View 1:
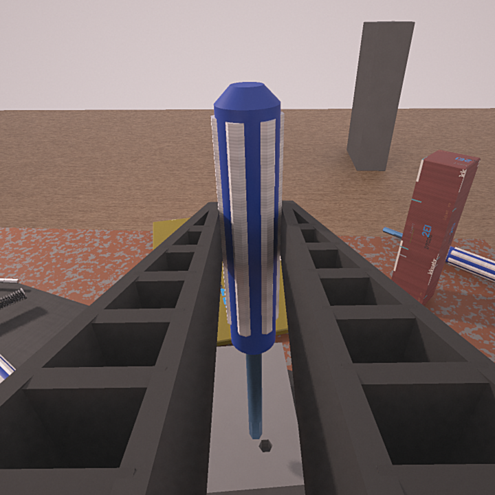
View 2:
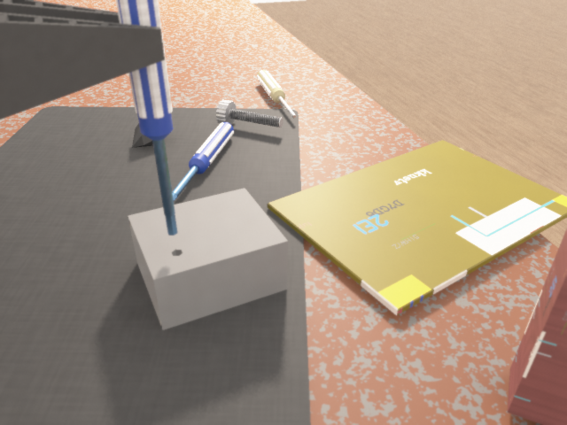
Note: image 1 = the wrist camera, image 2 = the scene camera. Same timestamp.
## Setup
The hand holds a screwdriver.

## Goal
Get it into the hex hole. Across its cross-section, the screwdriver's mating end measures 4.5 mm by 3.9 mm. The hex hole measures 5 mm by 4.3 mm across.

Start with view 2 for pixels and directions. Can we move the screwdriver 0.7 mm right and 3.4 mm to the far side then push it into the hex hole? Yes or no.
No. That move goes the wrong way. Twist the screwdriver 4 deg counterclockwise, as seen from its rear end. Move the screwdriver 0.7 mm right and 3.4 mm to the near side. Then slide it straight in.
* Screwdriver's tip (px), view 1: (255, 433)
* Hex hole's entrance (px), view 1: (265, 445)
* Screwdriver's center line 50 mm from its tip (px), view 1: (253, 330)
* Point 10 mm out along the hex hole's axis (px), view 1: (265, 430)
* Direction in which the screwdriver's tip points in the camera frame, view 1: [0.03, 0.84, 0.55]
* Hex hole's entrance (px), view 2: (177, 252)
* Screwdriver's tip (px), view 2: (172, 233)
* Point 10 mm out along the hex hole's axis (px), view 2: (174, 233)
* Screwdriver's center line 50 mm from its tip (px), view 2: (155, 123)
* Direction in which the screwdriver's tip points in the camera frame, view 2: [0.00, 0.83, 0.56]
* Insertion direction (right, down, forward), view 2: [-0.01, 0.83, 0.56]
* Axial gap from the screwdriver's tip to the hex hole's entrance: 8.1 mm
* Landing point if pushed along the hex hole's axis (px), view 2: (174, 248)
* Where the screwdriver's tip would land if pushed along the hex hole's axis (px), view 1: (256, 446)
